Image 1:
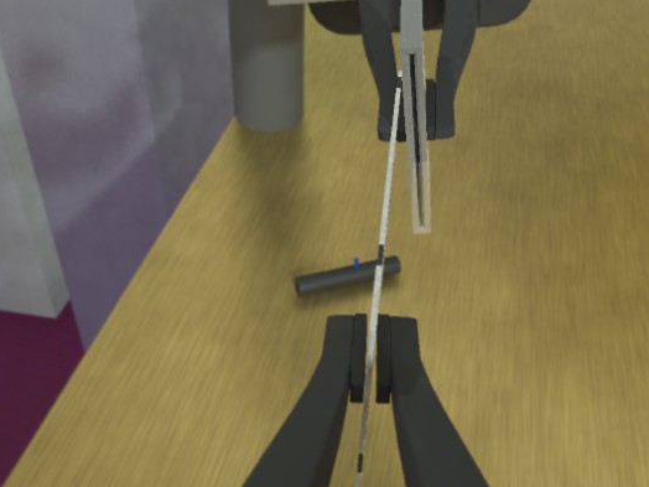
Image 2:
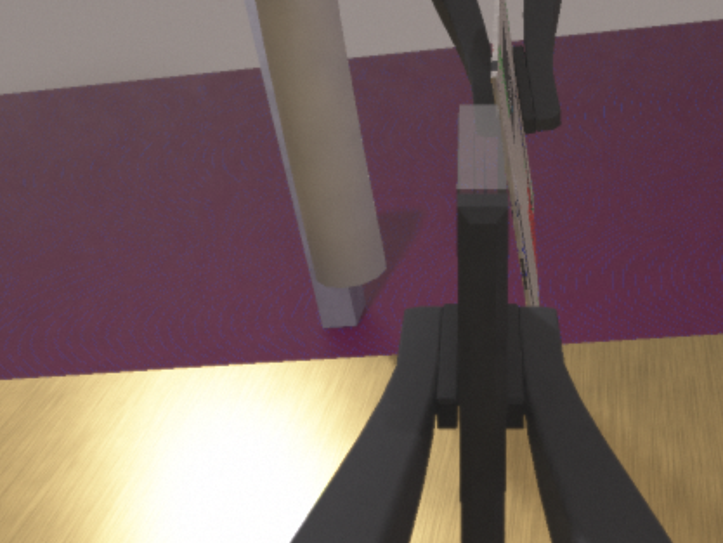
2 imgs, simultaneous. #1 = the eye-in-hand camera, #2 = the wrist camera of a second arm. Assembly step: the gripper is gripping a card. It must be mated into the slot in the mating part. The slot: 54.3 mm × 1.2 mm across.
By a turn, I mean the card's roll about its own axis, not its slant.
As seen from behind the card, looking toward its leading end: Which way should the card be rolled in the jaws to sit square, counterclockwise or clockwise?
Counterclockwise

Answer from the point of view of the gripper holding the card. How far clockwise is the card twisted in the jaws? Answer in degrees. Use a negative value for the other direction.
3

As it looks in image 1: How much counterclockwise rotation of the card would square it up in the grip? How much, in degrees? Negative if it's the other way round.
3

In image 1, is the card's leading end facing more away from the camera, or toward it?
Away
